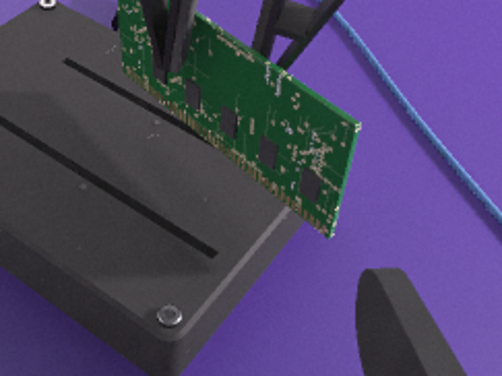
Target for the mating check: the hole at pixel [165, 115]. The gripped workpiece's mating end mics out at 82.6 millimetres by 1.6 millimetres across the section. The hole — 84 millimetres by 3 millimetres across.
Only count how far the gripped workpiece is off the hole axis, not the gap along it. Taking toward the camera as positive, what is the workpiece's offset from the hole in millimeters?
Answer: 22 mm
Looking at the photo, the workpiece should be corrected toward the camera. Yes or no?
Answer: No
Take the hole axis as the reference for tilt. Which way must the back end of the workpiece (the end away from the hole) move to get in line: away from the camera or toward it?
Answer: Away from the camera
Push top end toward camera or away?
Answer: away
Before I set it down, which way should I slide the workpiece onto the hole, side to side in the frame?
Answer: Left
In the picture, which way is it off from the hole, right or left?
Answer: right
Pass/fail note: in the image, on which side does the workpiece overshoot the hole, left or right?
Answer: Right
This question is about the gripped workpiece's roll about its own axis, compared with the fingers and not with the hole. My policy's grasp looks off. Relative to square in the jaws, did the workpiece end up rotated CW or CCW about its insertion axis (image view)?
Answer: CW
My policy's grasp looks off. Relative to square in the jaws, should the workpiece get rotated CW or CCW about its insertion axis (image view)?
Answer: CCW
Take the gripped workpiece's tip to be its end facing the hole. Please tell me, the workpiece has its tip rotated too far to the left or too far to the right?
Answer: Too far to the right.
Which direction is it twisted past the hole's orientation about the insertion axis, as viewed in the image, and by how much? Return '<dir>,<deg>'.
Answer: clockwise,13
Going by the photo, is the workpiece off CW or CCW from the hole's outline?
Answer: It's off 13° CW.
